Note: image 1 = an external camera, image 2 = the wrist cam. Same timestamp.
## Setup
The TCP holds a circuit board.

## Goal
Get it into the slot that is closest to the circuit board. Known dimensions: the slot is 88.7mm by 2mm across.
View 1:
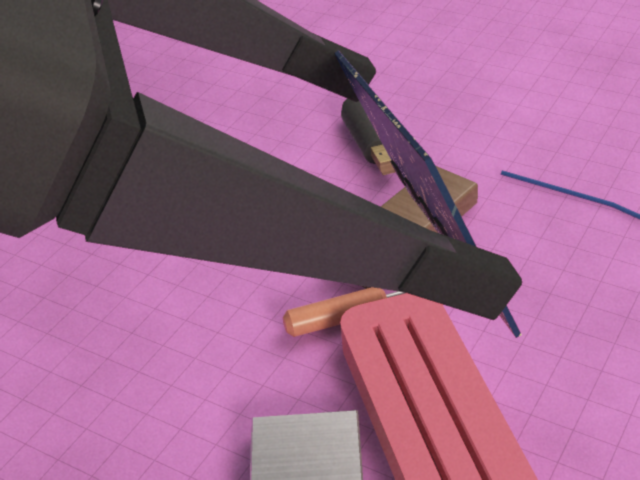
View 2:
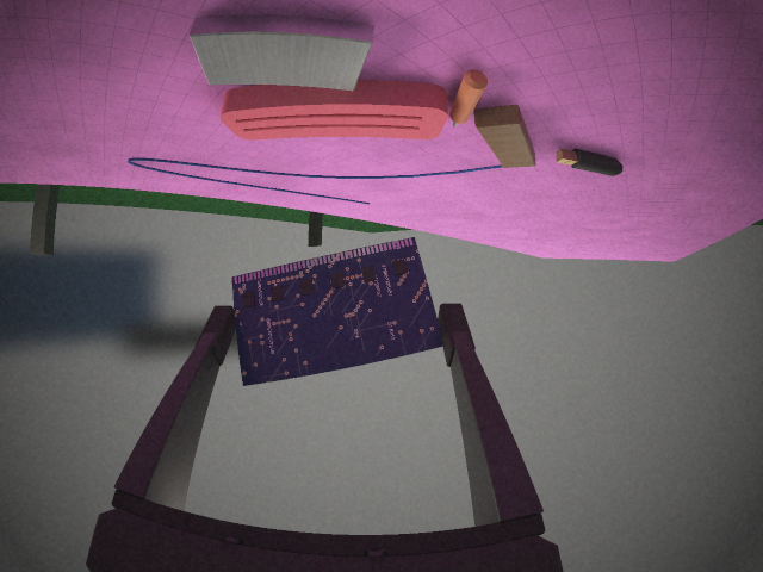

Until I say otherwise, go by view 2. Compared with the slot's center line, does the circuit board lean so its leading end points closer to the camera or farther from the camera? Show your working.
If it were straight, the circuit board would be seen about 88° from end-on
It's seen about 65° from end-on
Its tail end leans 88 - 65 = 23° closer to the camera, so its leading end points farther from the camera
Final answer: Farther
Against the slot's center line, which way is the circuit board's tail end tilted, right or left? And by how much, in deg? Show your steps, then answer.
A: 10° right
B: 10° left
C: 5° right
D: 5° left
Leading end at (320, 257)
50 mm back along its center line: (340, 366)
If it were straight, that would be at (318, 363)
The difference has a component of 20.0 px right
At about 2.25 px/mm, that's 20.0 / 2.25 = 8.9 mm
Its tail end leans asin(8.9 / 50) = 10° that way, so its leading end points left
Final answer: A
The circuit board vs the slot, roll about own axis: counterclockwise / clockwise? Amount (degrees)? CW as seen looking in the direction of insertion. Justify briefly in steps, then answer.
Across its leading end, its midline runs from (236, 276) to (409, 238)
Matched to the slot, that would run from (236, 276) to (409, 238)
So it's rolled about 0°
Final answer: 0°
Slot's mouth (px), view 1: (453, 412)
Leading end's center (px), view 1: (457, 254)
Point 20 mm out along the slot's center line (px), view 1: (454, 368)
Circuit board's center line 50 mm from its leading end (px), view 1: (377, 101)
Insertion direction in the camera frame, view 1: [0.07, 0.76, 0.64]
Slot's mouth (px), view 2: (327, 125)
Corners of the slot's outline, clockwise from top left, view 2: (245, 129), (415, 127), (415, 128), (247, 130)
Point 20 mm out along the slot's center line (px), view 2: (325, 163)
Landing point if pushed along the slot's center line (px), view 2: (327, 125)
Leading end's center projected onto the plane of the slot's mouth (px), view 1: (453, 412)
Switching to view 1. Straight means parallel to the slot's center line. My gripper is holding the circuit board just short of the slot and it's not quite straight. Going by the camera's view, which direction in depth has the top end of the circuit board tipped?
Away from the camera
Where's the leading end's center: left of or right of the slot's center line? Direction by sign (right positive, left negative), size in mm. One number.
0.1
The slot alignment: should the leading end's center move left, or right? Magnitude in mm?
Left, 0.1 mm
